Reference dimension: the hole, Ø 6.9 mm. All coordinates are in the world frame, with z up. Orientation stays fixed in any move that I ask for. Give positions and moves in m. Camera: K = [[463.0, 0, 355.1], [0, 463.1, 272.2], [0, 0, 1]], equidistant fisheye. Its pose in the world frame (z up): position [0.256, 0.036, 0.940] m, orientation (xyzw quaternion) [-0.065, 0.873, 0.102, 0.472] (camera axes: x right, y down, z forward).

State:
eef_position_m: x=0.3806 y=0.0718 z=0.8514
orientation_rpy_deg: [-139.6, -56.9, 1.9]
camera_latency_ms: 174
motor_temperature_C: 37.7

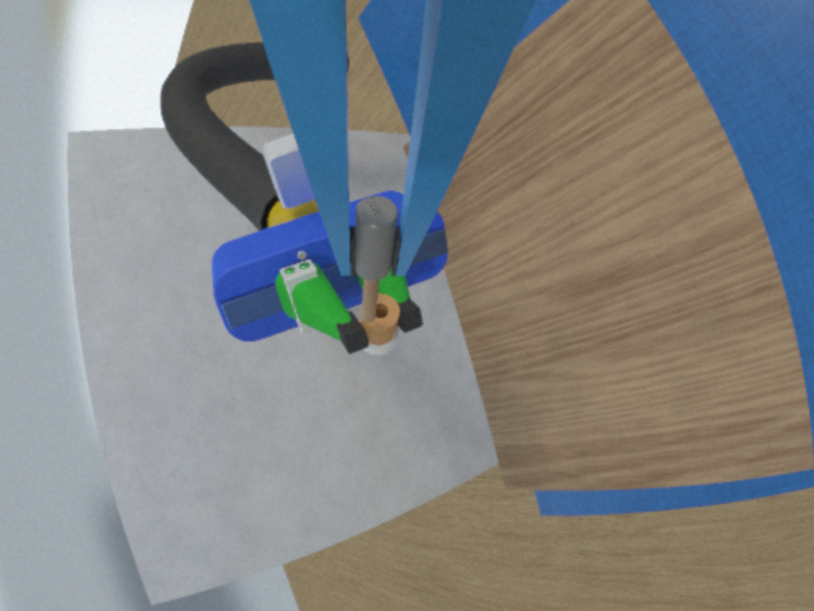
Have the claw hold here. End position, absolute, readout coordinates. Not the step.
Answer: x=0.3806 y=0.0718 z=0.8514
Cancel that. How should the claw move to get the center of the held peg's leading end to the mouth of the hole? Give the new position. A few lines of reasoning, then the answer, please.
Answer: Now at x=0.3806 y=0.0718 z=0.8514
Move by x=0.0049 y=0.0005 z=-0.0094
x: 0.3806 + 0.0049 = 0.3855
y: 0.0718 + 0.0005 = 0.0723
z: 0.8514 - 0.0094 = 0.8420
Answer: x=0.3855 y=0.0723 z=0.8420
